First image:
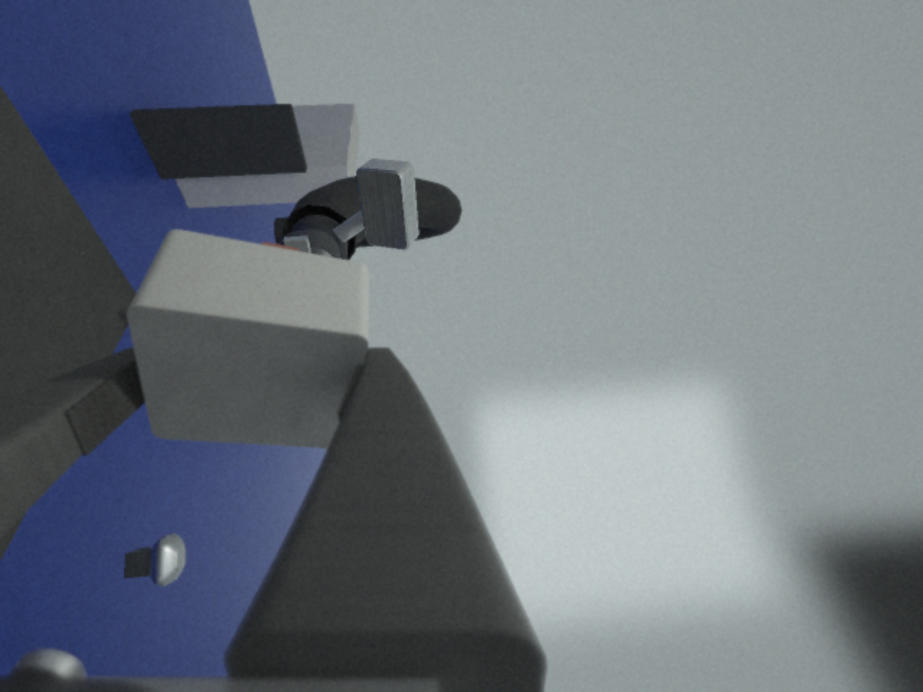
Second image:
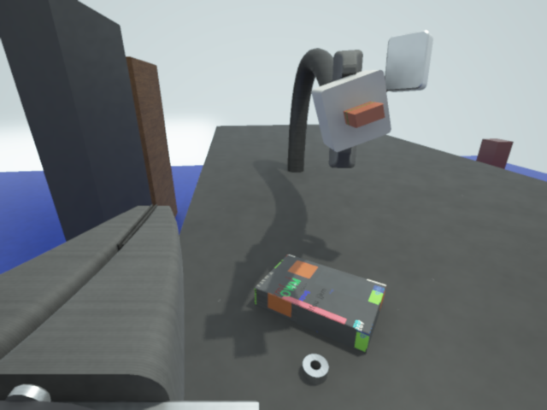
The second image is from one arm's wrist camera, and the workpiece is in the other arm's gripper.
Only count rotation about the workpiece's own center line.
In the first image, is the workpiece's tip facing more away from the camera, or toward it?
Away
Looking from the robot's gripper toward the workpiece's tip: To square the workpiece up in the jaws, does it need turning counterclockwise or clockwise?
Counterclockwise
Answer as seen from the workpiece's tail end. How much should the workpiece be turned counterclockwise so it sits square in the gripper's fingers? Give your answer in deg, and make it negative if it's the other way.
19
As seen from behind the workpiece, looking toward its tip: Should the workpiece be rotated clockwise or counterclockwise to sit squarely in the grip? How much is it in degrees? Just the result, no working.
Counterclockwise, 19°
